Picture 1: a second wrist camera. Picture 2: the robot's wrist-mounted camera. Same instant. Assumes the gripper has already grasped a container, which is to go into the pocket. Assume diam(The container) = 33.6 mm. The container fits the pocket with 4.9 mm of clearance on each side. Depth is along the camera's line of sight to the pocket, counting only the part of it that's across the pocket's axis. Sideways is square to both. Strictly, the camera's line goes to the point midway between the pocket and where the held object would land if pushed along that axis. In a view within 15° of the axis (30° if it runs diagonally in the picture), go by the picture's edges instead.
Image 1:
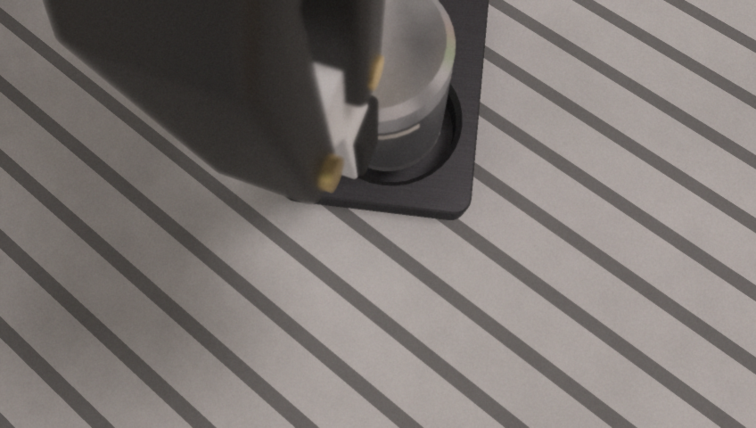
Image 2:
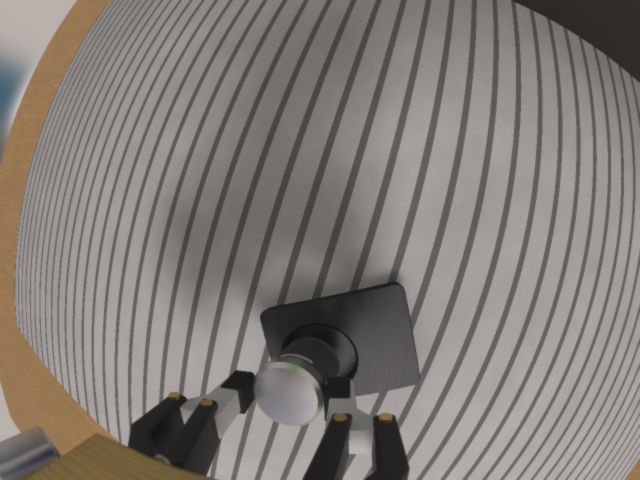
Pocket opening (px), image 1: (391, 118)
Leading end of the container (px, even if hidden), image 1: (389, 122)
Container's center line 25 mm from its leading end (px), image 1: (383, 85)
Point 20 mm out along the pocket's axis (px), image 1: (391, 86)
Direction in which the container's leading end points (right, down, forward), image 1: [0.09, 0.14, 0.99]
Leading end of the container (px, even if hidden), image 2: (311, 363)
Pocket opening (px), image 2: (318, 360)
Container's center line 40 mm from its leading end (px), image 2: (288, 393)
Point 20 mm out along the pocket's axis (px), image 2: (312, 374)
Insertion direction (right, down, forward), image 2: [0.15, 0.03, 0.99]
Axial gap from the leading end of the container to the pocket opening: 4 mm
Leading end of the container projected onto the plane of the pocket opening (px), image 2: (313, 360)
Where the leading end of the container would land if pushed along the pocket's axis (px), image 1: (389, 127)
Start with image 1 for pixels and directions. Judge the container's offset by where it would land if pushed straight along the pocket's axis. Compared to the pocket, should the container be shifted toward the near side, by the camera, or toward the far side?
Toward the far side, 3 mm.
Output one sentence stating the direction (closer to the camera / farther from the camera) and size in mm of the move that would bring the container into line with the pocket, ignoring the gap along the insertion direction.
Move it 3 mm farther from the camera.
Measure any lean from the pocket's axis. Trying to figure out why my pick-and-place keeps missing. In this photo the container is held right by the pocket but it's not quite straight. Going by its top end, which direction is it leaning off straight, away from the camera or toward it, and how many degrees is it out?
Toward the camera, 4°
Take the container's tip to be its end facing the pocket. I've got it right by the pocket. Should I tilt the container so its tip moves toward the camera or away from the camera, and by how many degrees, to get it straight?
Tip toward the camera, 4°
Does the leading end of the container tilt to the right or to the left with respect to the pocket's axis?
Right
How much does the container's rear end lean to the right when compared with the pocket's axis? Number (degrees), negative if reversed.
-3
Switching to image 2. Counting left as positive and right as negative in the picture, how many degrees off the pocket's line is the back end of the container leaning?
5°
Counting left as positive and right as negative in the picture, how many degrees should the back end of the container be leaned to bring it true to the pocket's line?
-5°
